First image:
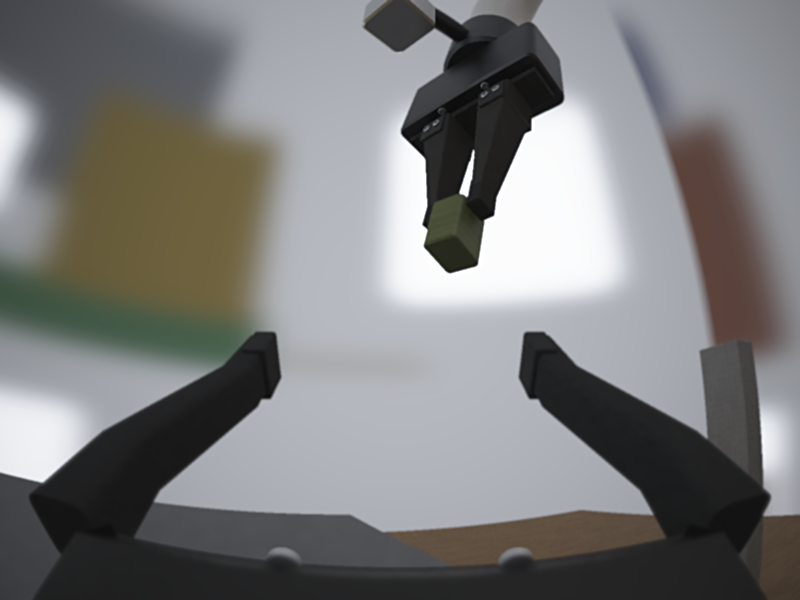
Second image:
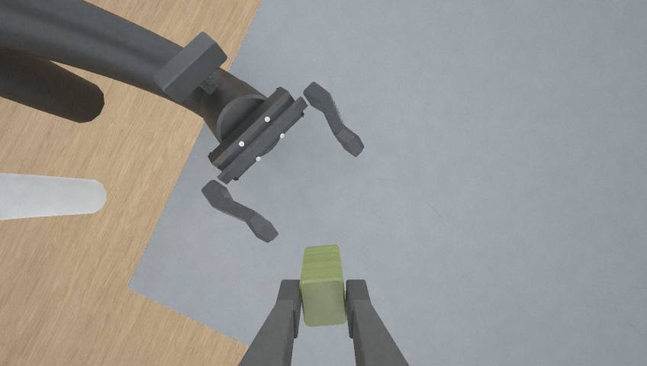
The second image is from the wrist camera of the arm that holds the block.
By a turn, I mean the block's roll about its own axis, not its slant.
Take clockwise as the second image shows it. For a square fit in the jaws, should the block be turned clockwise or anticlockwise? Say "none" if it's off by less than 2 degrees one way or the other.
Clockwise
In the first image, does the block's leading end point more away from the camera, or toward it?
Toward
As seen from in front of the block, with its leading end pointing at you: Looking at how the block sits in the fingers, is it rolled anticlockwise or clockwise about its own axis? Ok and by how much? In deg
6 degrees clockwise
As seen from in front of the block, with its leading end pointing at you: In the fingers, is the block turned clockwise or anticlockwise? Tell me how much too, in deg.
6 degrees clockwise
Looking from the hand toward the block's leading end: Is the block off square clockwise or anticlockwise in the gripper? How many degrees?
6 degrees anticlockwise
